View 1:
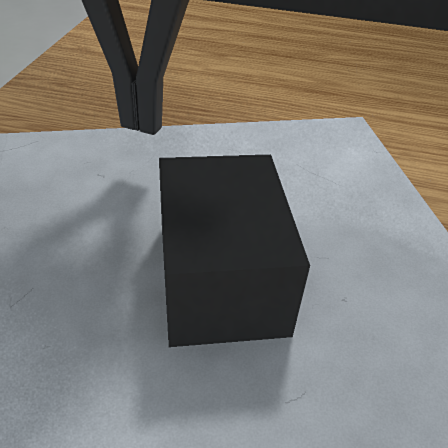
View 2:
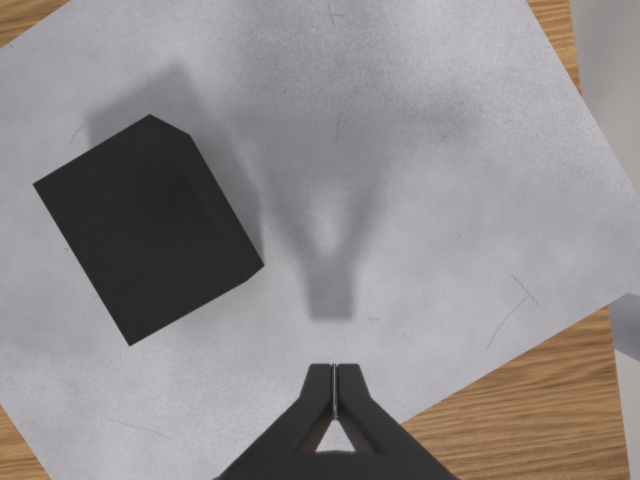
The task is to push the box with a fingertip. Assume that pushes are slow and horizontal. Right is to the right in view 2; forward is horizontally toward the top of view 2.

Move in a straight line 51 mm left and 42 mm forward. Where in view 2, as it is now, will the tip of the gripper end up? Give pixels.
[201, 267]

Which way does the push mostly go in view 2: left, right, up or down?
left

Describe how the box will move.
It slides along with almost no turn.

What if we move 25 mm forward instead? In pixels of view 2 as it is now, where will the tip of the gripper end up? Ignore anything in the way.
[334, 313]

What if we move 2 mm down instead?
[334, 373]
